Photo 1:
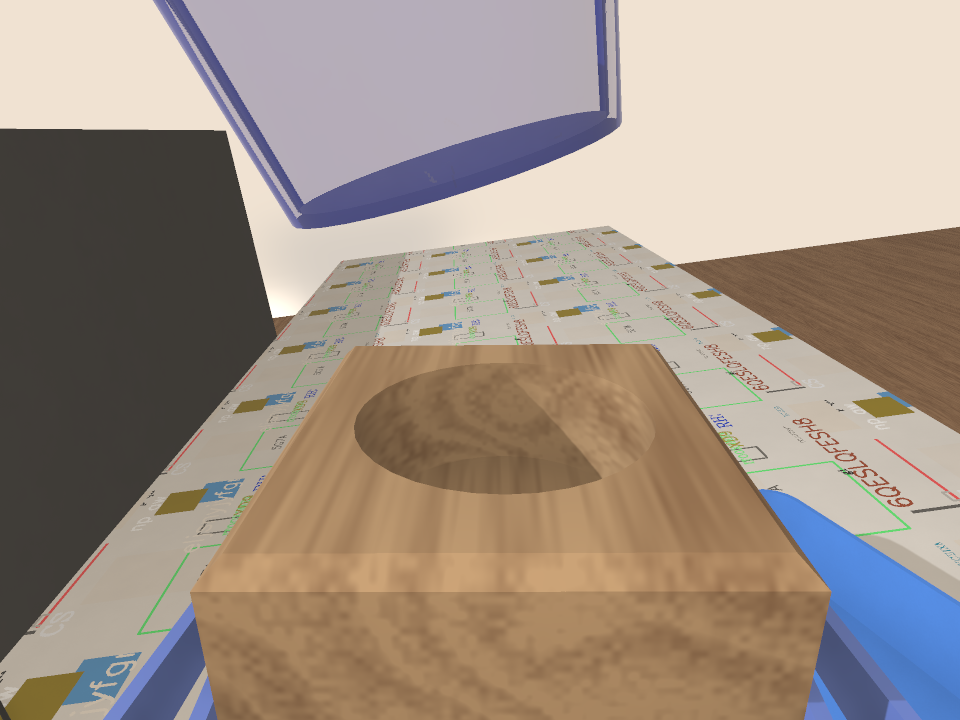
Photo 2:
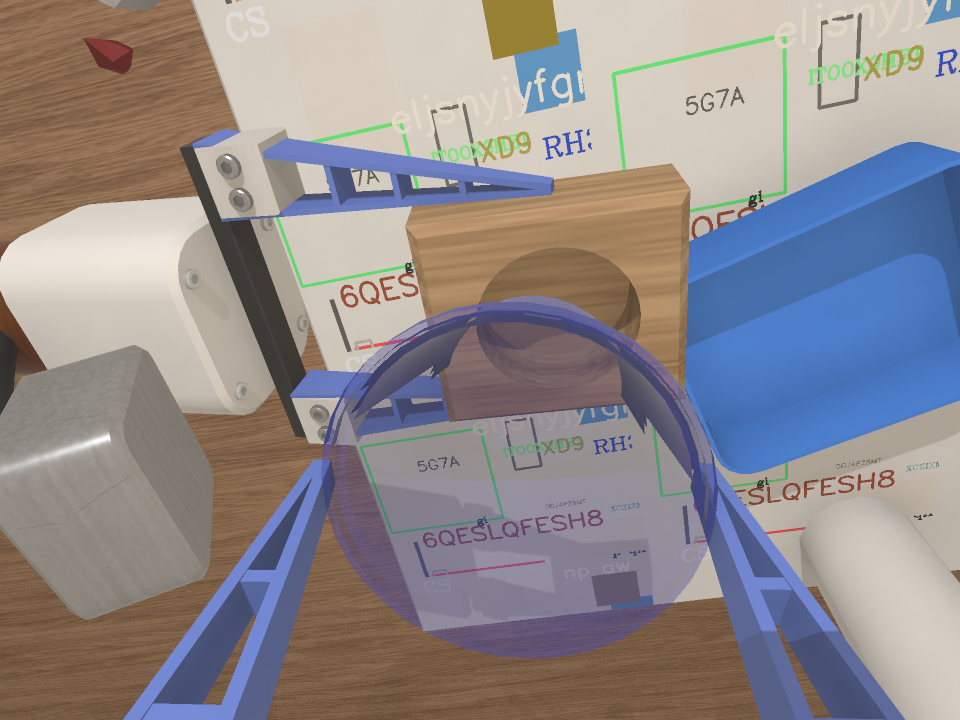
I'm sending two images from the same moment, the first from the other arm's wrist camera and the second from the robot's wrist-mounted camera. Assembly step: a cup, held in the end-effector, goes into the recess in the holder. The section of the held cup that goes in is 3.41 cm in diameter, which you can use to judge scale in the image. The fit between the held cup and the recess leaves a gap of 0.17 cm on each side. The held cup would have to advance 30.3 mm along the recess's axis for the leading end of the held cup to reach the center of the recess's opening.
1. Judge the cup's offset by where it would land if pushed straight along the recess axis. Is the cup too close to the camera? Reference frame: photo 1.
Yes.
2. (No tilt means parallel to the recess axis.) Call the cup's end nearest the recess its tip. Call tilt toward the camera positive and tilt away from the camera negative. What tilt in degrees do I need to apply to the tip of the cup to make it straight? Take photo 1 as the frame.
+4°
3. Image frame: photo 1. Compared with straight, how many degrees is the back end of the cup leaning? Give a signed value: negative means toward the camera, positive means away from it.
-4°
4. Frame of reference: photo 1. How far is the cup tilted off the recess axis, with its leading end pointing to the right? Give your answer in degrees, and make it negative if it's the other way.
+16
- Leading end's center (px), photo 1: (454, 169)
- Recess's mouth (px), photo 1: (503, 414)
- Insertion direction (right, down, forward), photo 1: [0.01, 0.94, 0.35]
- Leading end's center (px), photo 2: (533, 385)
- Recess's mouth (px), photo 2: (557, 323)
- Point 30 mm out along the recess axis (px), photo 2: (568, 402)
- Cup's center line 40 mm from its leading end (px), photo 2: (511, 495)
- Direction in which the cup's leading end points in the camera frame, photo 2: [0.14, -0.31, 0.94]
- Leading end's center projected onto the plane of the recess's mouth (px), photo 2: (529, 307)
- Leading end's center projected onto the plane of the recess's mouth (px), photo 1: (462, 436)
